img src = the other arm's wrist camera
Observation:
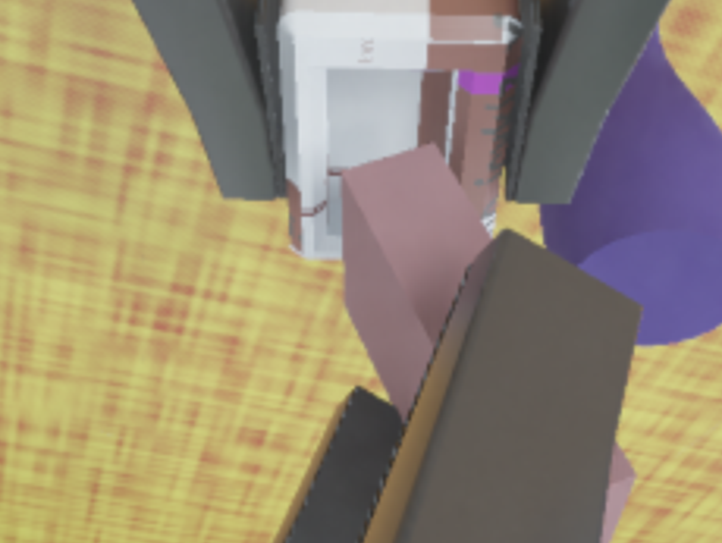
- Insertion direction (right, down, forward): [0.03, -0.76, 0.65]
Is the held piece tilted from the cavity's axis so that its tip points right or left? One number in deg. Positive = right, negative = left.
-24
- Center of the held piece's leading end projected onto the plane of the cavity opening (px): (385, 195)
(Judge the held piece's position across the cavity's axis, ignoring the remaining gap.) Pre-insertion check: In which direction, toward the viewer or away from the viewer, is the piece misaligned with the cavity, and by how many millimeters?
Away from the viewer, 5.9 mm
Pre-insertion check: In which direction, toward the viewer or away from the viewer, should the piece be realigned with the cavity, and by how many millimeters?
Toward the viewer, 5.9 mm
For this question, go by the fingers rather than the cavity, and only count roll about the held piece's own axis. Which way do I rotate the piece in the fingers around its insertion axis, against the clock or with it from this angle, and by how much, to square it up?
With the clock, 18°
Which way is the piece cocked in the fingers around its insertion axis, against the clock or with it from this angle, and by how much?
Against the clock, 18°
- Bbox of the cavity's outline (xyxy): [322, 77, 458, 248]
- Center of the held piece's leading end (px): (385, 227)
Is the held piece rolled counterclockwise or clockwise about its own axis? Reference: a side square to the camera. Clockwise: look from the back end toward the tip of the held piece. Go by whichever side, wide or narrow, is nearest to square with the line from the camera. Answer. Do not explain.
Clockwise
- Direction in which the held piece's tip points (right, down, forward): [-0.37, -0.71, 0.60]
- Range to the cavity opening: 17.2 cm
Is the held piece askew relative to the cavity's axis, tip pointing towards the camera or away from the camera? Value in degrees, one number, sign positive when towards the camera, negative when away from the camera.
1
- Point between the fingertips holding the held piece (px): (468, 365)
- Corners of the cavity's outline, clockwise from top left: (322, 77), (458, 80), (441, 248), (326, 245)
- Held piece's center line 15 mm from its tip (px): (426, 303)
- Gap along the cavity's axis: 6.4 mm
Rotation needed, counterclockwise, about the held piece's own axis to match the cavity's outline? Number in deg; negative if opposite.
-1
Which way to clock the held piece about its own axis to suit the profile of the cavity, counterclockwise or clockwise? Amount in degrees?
Clockwise, 1°
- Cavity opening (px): (386, 169)
